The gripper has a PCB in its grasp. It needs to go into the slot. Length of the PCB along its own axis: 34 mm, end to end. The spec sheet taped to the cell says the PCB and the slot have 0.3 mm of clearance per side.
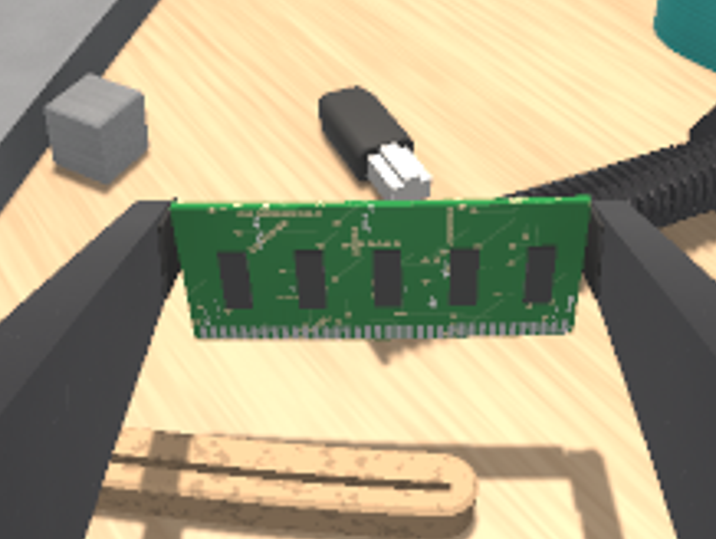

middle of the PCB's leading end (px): [383, 337]
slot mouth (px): [256, 473]
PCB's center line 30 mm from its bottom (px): [380, 220]
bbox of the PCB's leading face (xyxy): [203, 329, 565, 340]
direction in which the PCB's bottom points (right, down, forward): [0.02, 0.83, 0.55]
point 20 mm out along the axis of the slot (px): [251, 409]
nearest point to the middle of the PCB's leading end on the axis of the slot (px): [252, 419]
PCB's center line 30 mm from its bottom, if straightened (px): [390, 220]
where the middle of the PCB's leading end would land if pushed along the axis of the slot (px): [380, 393]

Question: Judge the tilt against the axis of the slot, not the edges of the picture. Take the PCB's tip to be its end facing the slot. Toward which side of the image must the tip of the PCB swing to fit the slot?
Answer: Left

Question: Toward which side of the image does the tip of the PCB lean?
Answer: Right

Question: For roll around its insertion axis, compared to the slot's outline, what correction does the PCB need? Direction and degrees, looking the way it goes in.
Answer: Clockwise 3°

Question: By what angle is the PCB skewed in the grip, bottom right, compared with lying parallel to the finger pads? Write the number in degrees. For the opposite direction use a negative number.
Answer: +1

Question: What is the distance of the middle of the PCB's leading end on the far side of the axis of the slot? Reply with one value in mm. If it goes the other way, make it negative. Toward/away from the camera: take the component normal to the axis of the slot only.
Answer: +21
